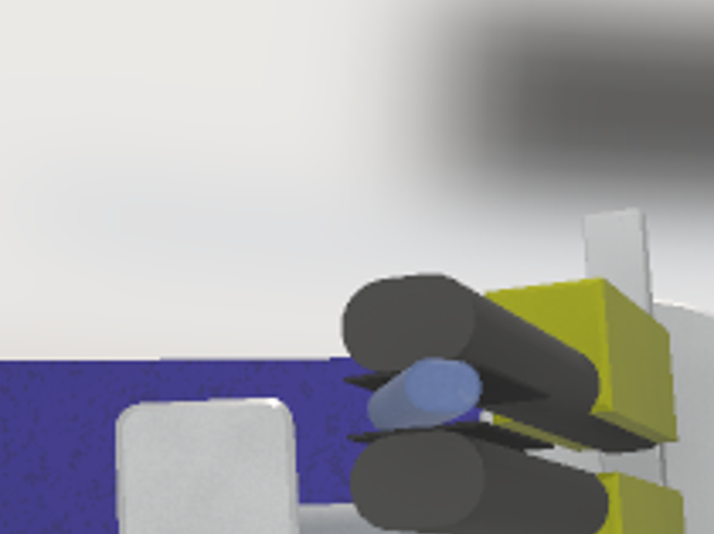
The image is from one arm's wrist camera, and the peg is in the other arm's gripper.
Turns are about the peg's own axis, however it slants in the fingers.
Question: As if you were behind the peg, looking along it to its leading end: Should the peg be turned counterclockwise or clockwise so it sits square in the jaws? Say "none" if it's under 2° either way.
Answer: Clockwise

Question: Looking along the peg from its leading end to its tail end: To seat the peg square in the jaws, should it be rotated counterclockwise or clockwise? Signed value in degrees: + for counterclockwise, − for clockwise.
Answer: 6

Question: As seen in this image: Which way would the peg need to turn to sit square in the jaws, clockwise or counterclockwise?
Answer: Counterclockwise

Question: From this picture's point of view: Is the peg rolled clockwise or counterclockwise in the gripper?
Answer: Clockwise
